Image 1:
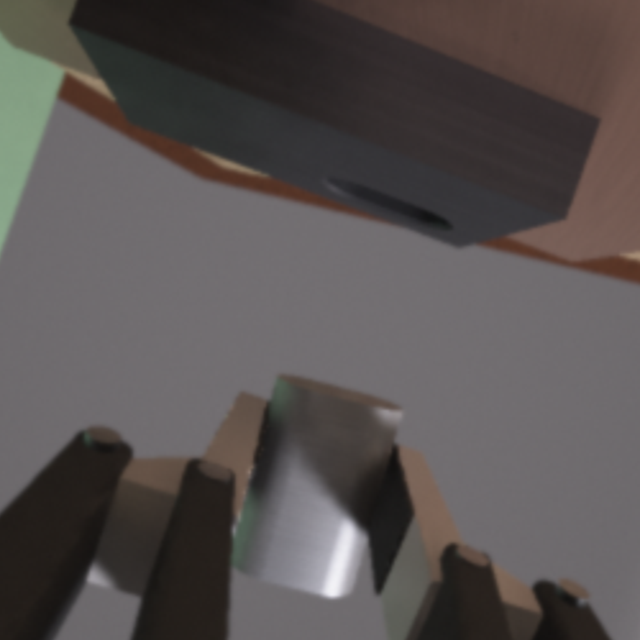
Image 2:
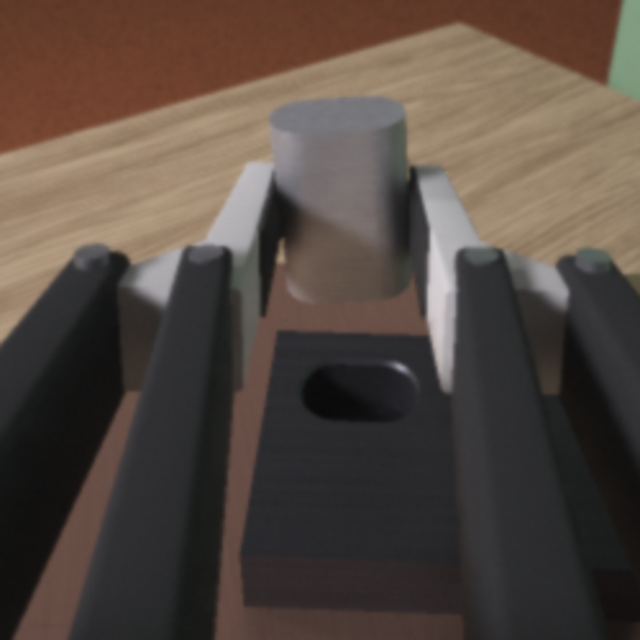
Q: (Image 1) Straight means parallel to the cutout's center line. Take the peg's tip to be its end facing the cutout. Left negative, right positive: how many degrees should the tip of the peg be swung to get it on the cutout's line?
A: 4°
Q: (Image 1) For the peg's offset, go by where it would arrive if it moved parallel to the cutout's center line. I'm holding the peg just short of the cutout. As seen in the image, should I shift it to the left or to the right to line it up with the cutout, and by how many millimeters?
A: To the left, 3.5 mm
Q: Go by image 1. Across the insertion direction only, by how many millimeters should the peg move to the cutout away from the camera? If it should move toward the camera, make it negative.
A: +5.6 mm
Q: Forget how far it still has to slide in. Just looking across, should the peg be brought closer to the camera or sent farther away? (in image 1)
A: farther away
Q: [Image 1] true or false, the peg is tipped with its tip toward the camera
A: true
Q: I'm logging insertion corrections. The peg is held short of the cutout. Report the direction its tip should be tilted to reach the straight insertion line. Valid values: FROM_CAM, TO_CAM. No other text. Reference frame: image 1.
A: FROM_CAM
